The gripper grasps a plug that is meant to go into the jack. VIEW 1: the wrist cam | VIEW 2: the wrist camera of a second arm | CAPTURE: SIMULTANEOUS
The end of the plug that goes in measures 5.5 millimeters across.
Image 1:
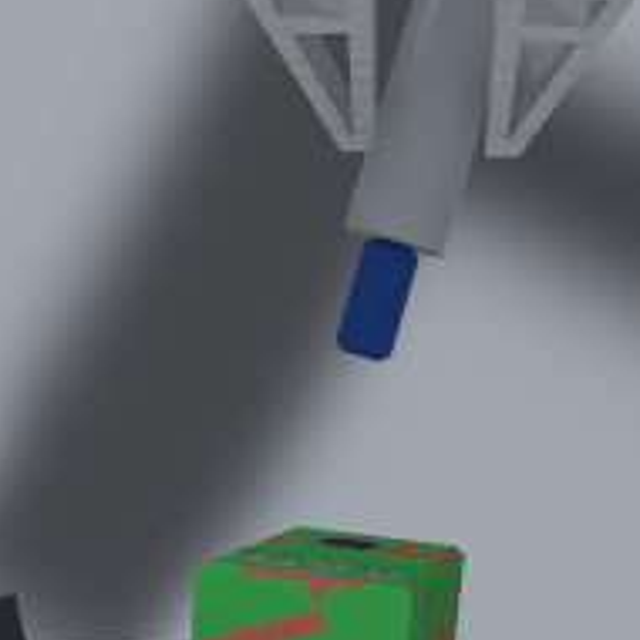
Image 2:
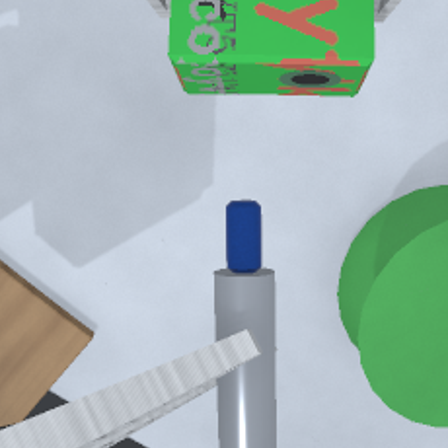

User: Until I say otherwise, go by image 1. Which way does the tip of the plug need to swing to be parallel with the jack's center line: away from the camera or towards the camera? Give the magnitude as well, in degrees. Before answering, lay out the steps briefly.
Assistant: If it were straight, the plug would be seen about 90° from end-on
It's seen about 89° from end-on
Its rear end leans 90 - 89 = 1° towards the camera, so its tip points away from the camera
Answer: 1° towards
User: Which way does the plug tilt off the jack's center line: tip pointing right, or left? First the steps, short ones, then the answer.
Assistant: Tip at [360, 356]
30 mm back along its center line: [450, 51]
If it were straight, that would be at [395, 42]
The difference has a component of 56.0 px right
At about 10.72 px/mm, that's 56.0 / 10.72 = 5.2 mm
Its rear end leans asin(5.2 / 30) = 10° that way, so its tip points left
Answer: left
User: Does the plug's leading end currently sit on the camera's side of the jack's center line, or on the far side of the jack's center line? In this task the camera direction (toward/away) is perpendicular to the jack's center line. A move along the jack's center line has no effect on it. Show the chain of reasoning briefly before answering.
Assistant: Image 1: tip at [360, 356], jack at [349, 543]
Image 2: tip at [243, 200], jack at [310, 79]
Let g be the gap along the axis, d the offset away from image 1's camera, and s the offset to the right in image 1
s ≈ -0.7 mm
In image 1 it looks 17.3 mm out along the axis: 0.99 g + 0.15 d = 17.3
In image 2 it looks -10.0 mm across the axis (right is positive): 0.98 d + 0.17 s = -10.0
Solving: g = 19.0 mm, d = -10.1 mm
Answer: camera's side
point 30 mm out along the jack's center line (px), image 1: [379, 249]
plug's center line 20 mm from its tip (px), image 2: [245, 328]
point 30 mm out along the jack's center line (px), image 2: [308, 273]
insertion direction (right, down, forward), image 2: [0.02, -1.00, 0.02]
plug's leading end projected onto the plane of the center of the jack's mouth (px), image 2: [246, 81]
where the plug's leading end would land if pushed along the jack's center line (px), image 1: [340, 559]
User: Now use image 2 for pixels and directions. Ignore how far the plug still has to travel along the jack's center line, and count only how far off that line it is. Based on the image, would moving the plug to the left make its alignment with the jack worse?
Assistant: Yes
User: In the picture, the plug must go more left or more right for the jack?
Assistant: More right
